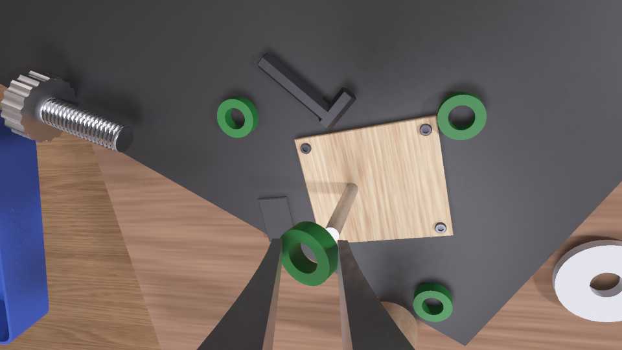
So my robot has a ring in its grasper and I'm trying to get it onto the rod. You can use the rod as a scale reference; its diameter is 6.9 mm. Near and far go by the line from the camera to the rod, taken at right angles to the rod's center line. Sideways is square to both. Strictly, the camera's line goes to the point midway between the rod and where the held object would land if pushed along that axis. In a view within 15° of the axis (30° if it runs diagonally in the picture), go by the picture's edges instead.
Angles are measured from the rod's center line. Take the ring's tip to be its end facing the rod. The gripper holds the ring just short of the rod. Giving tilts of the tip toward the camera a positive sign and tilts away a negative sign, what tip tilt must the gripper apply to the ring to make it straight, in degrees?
-6.8°
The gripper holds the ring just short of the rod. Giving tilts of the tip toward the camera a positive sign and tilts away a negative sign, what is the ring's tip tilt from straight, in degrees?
+6.8°
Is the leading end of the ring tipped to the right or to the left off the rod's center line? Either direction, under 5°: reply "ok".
Right
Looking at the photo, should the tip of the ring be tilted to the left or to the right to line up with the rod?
To the left.
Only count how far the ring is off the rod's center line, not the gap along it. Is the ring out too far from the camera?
No
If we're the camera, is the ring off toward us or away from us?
toward us
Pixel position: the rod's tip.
(331, 234)
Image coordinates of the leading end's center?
(314, 248)
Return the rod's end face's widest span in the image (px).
16
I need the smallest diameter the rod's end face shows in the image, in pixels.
14
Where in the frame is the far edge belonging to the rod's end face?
(328, 240)
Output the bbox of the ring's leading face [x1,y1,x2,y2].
[290, 220, 340, 275]
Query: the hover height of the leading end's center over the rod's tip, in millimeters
29.7
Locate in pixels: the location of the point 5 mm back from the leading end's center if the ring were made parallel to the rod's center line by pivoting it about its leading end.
(310, 256)
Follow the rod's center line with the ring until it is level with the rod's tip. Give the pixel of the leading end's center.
(333, 210)
